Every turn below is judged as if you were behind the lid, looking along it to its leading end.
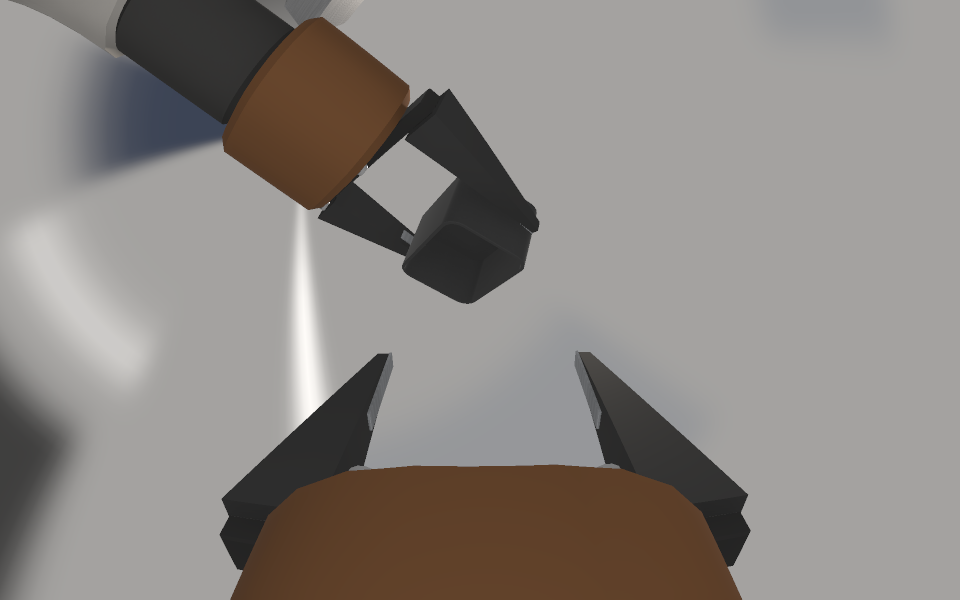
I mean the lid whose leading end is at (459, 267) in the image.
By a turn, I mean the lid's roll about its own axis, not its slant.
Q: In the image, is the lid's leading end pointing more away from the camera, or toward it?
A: Toward

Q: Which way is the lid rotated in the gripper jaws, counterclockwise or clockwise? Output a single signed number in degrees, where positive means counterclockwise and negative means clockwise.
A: -11

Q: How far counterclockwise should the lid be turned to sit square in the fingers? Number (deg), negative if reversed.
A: +11
